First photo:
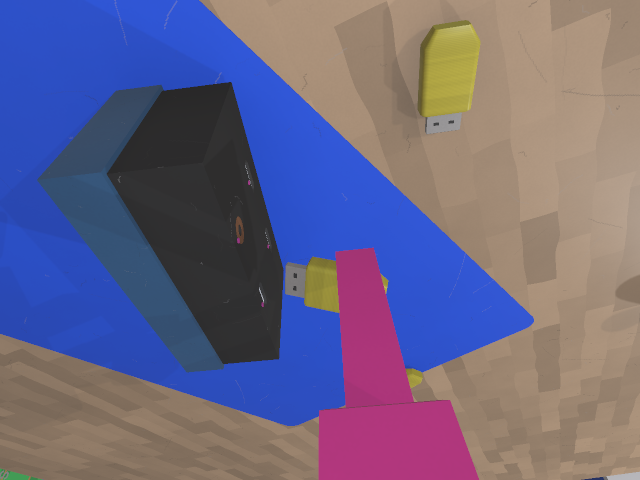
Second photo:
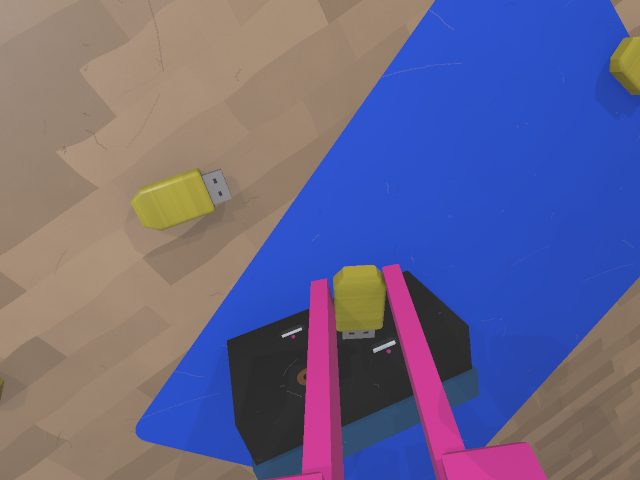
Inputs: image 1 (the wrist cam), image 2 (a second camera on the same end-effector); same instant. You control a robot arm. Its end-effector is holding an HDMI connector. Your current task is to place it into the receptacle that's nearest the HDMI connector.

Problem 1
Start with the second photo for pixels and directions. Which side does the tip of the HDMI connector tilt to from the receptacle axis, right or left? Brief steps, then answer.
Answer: Tip at (358, 334)
30 mm back along its center line: (359, 289)
If it were straight, that would be at (344, 279)
The difference has a component of 12.7 px right
At about 2.48 px/mm, that's 12.7 / 2.48 = 5.1 mm
Its rear end leans asin(5.1 / 30) = 10° that way, so its tip points left
Answer: Left
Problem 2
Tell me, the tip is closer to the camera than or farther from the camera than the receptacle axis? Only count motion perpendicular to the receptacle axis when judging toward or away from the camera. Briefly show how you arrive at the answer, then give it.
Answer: The second photo: tip at (358, 334), receptacle at (383, 344)
The first photo: tip at (286, 277), receptacle at (263, 294)
Let g be the gap along the axis, d the offset away from the second photo's camera, and s the offset to the right in the second photo
s ≈ -10.4 mm
In the second photo it looks 6.2 mm out along the axis: 0.73 g + 0.69 d + 0.03 s = 6.2
In the first photo it looks 10.1 mm out along the axis: 0.98 g + 0.18 d + 0.13 s = 10.1
Solving: g = 12.4 mm, d = -3.6 mm
Answer: Closer
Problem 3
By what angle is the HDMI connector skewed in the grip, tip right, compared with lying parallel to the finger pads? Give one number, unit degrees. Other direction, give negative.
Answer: -10
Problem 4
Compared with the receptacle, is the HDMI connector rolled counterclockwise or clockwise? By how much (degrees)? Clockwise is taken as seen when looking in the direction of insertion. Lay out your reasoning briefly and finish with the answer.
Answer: Across its tip, its midline runs from (342, 335) to (373, 333)
Matched to the receptacle, that would run from (343, 339) to (372, 329)
So it's rolled about 17° clockwise
Answer: Clockwise, 17°
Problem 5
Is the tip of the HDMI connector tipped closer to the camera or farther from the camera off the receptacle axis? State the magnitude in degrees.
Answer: Farther, 15°
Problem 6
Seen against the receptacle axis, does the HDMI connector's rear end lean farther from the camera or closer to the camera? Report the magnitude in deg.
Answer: Closer, 15°
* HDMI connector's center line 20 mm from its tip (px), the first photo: (334, 286)
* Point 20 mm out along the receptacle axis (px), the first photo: (308, 290)
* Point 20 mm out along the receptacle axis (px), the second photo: (376, 311)
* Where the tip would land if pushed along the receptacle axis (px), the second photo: (363, 354)
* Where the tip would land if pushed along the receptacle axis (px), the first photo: (257, 280)
